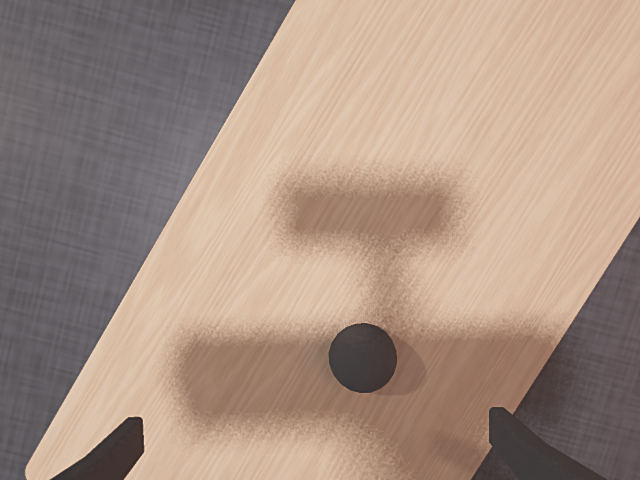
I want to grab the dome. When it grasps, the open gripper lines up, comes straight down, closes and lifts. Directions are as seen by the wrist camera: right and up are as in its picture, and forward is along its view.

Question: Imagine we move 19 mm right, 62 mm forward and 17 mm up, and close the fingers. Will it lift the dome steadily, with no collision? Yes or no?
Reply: No

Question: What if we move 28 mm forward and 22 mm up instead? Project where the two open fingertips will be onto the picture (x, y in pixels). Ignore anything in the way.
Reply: (179, 338) and (455, 332)

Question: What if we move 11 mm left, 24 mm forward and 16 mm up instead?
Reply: (146, 357) and (430, 350)

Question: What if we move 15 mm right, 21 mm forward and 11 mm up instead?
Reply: (213, 374) and (503, 367)
